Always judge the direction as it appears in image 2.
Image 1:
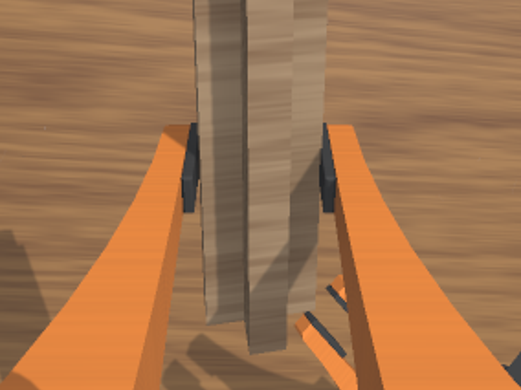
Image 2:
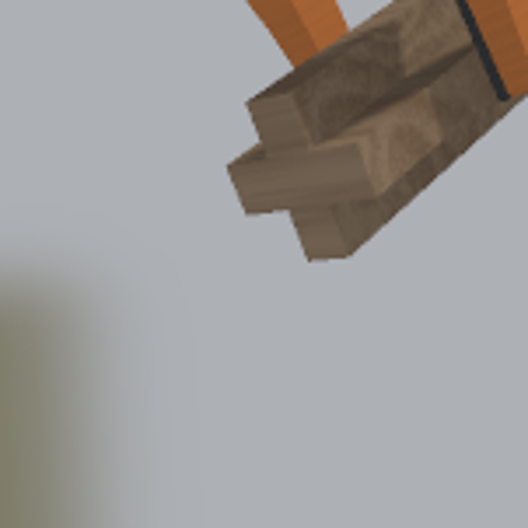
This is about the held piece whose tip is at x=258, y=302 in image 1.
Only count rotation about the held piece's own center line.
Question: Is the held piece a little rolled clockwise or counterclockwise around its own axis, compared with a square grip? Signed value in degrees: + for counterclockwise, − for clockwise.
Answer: -9.2
